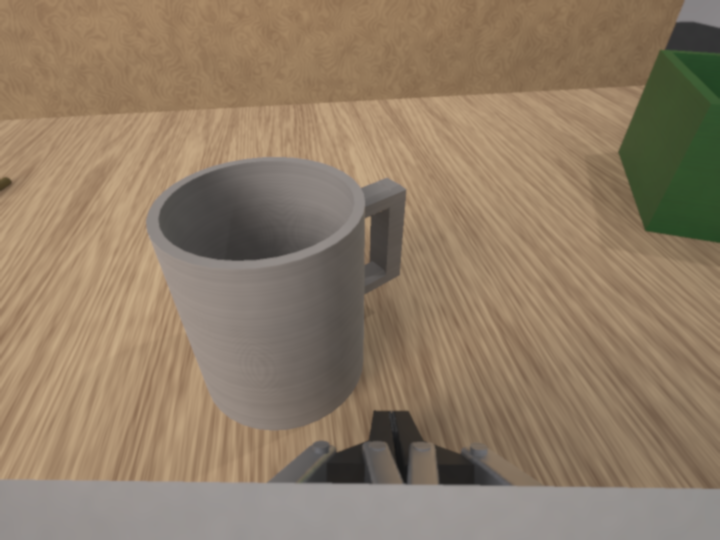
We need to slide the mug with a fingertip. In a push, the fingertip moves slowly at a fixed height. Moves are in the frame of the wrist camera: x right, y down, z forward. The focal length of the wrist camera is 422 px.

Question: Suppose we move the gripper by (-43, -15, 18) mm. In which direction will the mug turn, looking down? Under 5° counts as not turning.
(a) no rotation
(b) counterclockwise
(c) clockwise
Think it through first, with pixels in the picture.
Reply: The push goes from (390, 438) to (278, 382).
In the picture, it goes mostly left.
The center of mass is at (290, 296). Projected to the push's height, it's at (295, 333).
The push's line passes below the center of mass.
Pushing left, below the center of mass, turns it clockwise.
Answer: c

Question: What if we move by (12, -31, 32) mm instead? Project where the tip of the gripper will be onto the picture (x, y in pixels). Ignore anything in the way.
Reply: (413, 333)

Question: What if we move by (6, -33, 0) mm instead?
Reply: (408, 343)

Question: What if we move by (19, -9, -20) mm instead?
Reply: (460, 435)

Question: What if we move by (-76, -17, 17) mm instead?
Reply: (191, 377)

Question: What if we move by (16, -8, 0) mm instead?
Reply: (435, 415)

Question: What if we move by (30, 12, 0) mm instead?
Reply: (477, 473)
